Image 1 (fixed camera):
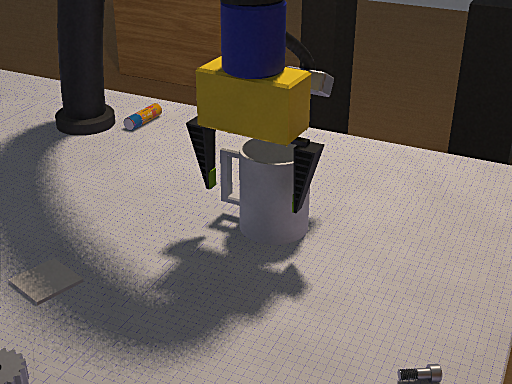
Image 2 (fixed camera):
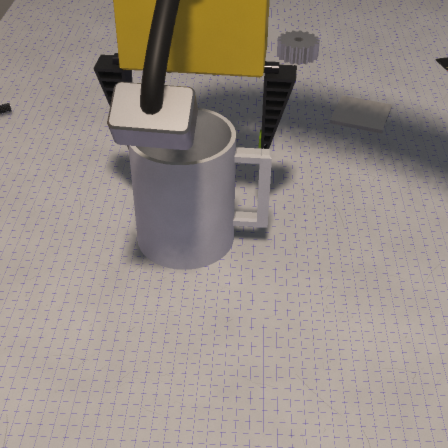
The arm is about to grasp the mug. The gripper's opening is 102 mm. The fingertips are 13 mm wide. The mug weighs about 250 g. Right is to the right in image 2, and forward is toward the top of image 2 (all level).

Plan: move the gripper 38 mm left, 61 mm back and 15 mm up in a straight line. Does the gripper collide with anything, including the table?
Yes.
